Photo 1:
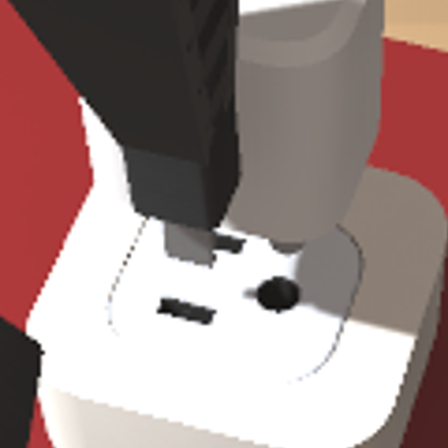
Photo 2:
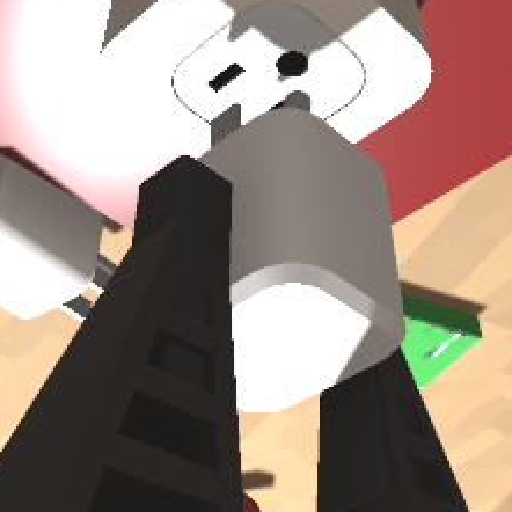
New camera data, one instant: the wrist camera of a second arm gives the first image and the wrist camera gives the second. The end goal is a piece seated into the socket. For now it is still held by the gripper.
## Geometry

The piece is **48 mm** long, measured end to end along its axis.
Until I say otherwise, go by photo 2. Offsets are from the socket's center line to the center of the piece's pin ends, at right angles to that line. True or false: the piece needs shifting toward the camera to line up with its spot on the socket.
False
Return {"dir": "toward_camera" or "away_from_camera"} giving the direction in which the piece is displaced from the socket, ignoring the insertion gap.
{"dir": "toward_camera"}
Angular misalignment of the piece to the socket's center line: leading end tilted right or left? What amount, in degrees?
right, 0.3°
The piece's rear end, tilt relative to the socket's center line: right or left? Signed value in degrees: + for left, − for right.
+0.3
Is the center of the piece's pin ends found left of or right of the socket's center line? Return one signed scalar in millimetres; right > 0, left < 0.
+0.5
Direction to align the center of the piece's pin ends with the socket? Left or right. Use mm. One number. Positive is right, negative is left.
-0.5
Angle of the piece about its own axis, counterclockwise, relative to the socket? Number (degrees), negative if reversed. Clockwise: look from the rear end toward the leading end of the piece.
0.0
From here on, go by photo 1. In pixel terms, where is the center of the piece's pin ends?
(244, 232)
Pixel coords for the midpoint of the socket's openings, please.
(237, 284)
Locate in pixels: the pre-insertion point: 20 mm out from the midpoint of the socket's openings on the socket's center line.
(231, 188)
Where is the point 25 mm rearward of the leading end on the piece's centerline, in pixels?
(235, 99)
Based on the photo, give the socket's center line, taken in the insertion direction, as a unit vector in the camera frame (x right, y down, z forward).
[-0.06, 0.53, 0.84]
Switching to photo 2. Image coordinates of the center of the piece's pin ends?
(272, 116)
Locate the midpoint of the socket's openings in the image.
(269, 81)
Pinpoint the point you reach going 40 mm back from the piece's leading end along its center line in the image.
(275, 304)
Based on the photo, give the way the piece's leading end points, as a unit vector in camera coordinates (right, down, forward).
[-0.05, -0.70, 0.71]
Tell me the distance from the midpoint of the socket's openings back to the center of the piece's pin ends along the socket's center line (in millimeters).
11.0 mm
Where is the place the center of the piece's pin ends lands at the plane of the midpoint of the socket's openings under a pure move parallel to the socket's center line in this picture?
(272, 76)
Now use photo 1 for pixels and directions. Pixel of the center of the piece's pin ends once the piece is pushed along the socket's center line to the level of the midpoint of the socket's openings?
(246, 283)
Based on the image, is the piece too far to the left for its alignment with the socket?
No
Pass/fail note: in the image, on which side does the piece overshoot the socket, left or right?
Right
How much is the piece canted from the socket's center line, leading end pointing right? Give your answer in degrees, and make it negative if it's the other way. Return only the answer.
+0.4
